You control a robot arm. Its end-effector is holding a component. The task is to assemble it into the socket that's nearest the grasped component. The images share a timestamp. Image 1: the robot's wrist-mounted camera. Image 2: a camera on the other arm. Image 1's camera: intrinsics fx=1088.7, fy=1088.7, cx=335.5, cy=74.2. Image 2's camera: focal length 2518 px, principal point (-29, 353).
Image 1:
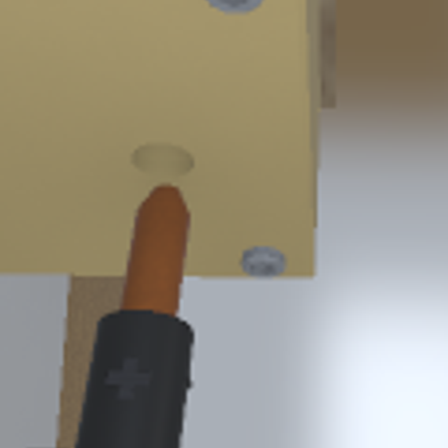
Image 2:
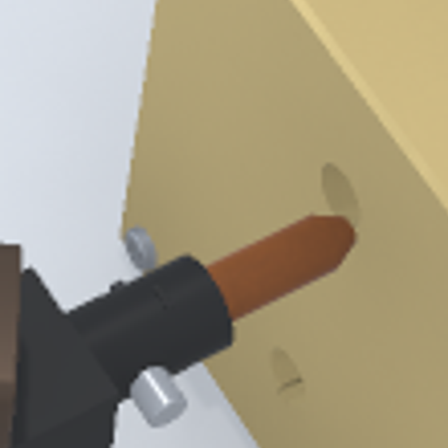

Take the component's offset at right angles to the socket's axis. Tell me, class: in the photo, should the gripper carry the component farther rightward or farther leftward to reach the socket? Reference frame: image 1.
It should carry it farther leftward.
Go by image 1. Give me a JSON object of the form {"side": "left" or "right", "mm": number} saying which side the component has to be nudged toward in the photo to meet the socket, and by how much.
{"side": "left", "mm": 0.8}
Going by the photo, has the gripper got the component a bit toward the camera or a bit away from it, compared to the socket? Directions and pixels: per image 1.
A bit away from the camera, 3.2 mm.
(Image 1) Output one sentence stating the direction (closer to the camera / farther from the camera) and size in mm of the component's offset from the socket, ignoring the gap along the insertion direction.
The component is 3.2 mm farther from the camera.
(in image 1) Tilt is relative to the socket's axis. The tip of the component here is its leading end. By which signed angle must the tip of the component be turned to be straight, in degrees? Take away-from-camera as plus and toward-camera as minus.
+2°
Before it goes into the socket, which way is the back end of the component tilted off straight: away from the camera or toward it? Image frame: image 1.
The back end is tilted 2° away from the camera.
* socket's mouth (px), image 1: (163, 160)
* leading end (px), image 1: (167, 191)
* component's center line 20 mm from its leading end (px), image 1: (136, 390)
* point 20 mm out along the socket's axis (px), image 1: (136, 357)
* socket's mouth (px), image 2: (340, 196)
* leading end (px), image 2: (347, 230)
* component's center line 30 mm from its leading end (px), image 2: (44, 382)
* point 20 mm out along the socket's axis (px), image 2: (139, 285)
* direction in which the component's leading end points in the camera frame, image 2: [0.87, -0.43, 0.26]
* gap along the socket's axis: 0.14 cm
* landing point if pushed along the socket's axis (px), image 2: (361, 223)
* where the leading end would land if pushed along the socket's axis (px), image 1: (168, 179)
